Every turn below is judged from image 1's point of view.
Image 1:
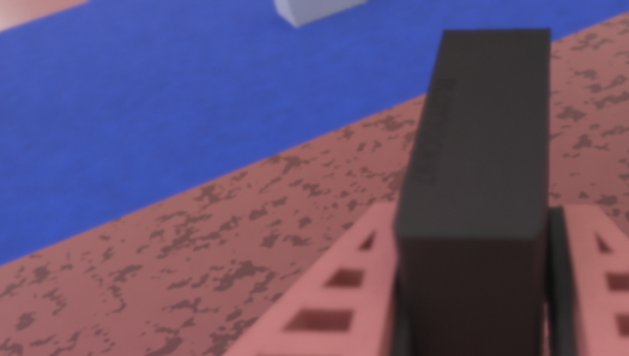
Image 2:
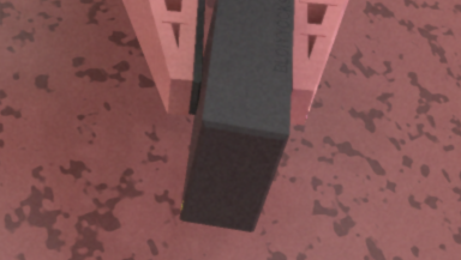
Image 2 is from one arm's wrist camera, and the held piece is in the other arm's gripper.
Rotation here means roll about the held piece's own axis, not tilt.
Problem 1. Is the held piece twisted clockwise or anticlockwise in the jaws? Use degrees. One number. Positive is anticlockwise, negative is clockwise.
3
